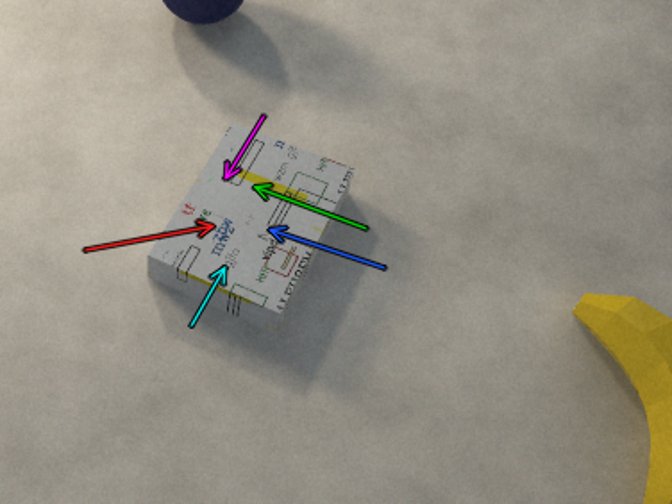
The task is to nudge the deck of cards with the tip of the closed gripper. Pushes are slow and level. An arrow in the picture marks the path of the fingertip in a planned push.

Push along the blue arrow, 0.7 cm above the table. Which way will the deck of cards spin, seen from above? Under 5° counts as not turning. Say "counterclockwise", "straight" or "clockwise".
straight
